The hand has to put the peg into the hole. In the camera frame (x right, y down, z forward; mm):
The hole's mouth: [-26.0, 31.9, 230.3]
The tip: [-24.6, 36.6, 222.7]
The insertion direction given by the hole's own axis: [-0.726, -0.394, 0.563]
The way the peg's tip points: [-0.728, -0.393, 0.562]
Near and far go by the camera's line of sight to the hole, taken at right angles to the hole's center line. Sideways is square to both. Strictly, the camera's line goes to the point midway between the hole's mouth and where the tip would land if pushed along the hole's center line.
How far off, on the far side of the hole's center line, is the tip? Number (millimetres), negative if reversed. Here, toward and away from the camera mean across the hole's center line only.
-3.4
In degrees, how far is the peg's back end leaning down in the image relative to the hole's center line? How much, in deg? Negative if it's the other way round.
0
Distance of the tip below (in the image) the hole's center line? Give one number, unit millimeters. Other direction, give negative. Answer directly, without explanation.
+4.3
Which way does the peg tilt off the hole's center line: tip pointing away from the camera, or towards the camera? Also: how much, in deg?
0°
